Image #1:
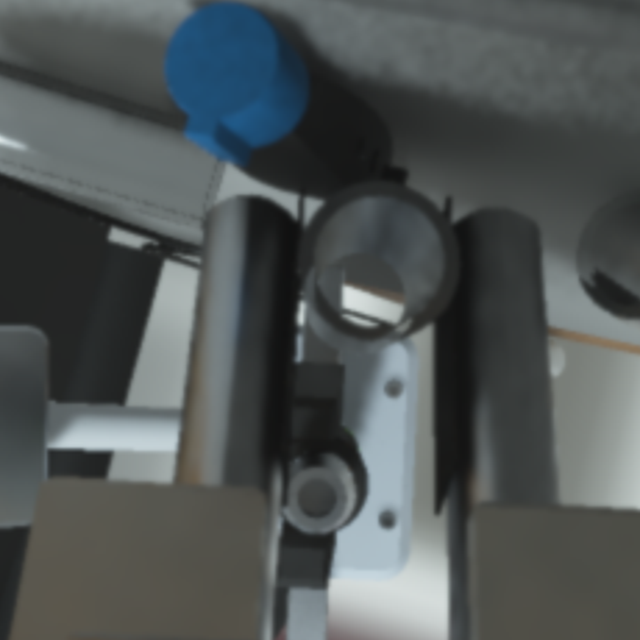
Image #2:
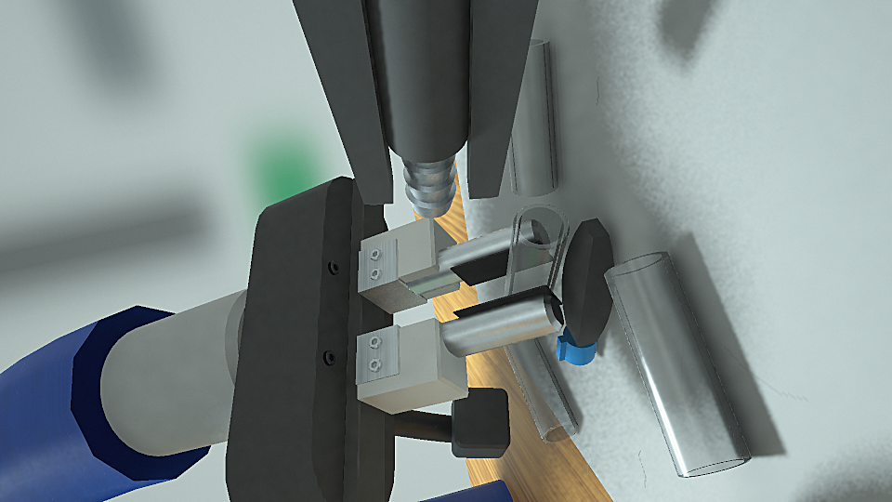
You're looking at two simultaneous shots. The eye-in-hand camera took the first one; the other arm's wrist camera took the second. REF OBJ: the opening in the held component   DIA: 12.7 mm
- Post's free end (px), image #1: (316, 498)
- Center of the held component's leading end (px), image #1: (359, 297)
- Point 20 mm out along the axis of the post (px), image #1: (314, 513)
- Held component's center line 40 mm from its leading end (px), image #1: (374, 269)
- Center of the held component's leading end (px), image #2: (541, 225)
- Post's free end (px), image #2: (431, 202)
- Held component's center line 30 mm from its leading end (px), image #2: (530, 278)
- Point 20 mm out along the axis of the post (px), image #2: (434, 246)
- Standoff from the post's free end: 20 mm
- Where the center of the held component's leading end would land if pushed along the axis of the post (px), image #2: (549, 180)
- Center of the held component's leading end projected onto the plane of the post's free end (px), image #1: (356, 307)
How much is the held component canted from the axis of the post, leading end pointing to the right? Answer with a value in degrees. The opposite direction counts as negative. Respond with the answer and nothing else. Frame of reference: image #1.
-1
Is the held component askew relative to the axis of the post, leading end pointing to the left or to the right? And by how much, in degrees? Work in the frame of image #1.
Left, 1 deg
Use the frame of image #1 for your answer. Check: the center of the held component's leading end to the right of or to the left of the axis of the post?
Right
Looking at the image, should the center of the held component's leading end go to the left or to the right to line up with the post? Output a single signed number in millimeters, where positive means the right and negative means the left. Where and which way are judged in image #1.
-6
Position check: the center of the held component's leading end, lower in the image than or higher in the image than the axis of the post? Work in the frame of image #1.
Higher
